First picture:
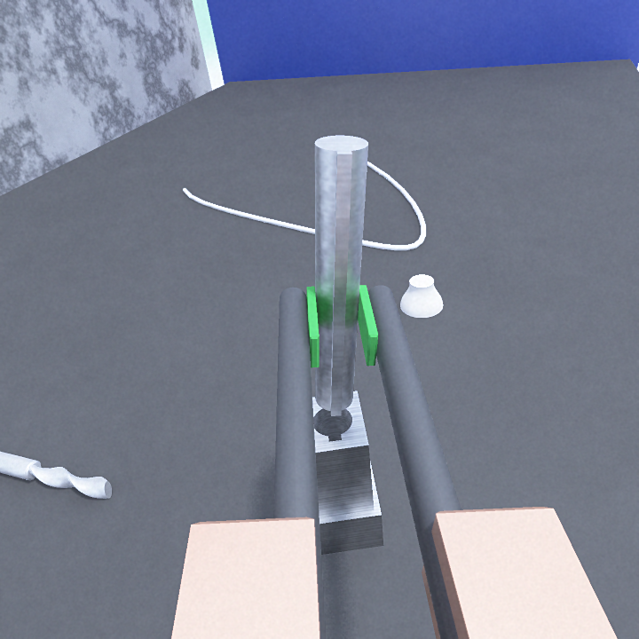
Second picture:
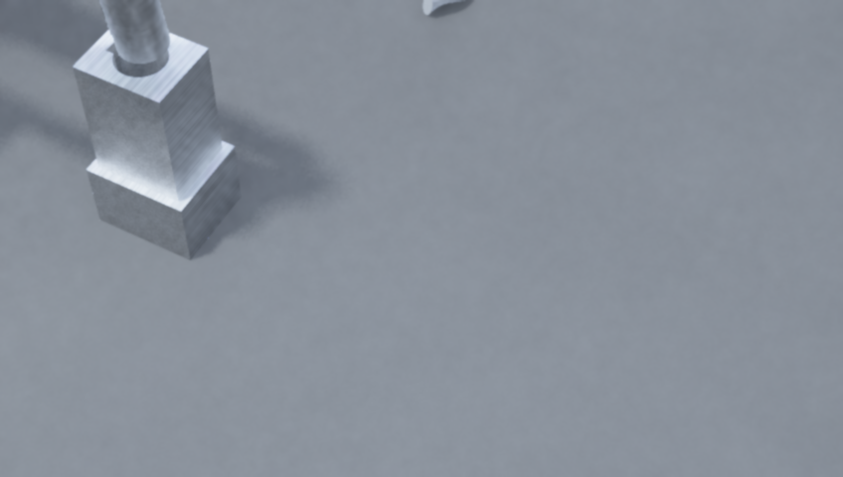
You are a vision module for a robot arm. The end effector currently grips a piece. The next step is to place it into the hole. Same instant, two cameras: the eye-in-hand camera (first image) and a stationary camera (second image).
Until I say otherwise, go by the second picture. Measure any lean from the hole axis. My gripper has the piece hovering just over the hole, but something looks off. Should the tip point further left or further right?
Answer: Further left.
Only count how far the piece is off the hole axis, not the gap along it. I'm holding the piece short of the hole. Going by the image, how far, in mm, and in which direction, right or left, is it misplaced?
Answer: 1 mm, right
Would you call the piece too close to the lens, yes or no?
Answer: Yes
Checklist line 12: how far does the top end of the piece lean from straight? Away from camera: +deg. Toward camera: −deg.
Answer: -5°
